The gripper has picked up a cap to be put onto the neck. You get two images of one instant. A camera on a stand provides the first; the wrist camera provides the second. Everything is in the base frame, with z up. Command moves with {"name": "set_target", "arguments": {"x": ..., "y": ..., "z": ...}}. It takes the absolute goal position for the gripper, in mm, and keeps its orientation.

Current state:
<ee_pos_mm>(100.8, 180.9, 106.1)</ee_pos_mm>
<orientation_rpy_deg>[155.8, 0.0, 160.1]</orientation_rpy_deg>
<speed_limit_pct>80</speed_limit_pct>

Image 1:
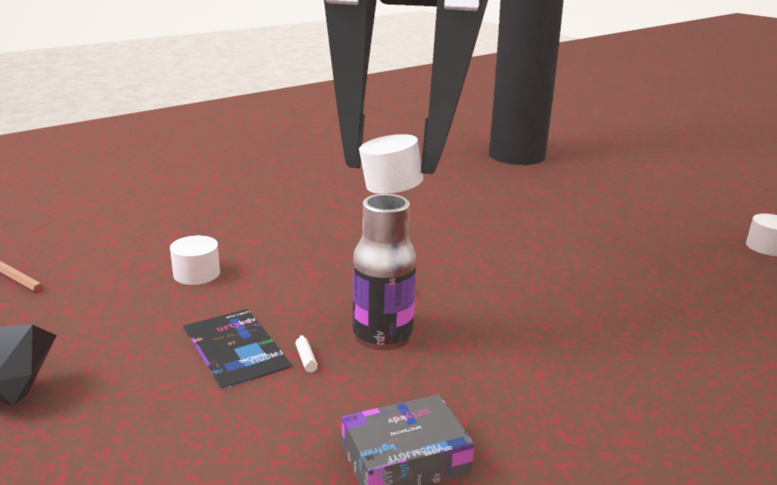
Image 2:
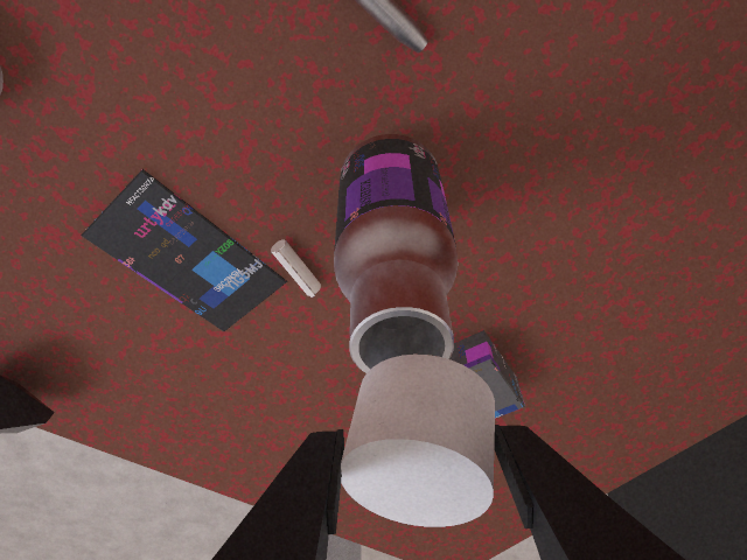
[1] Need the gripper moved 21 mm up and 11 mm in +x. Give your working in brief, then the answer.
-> Now at (100.8, 180.9, 106.1)
Move by (11.0, 0.0, 21.0)
x: 100.8 + 11.0 = 111.8
y: 180.9 + 0.0 = 180.9
z: 106.1 + 21.0 = 127.1
Answer: {"name": "set_target", "arguments": {"x": 111.8, "y": 180.9, "z": 127.1}}
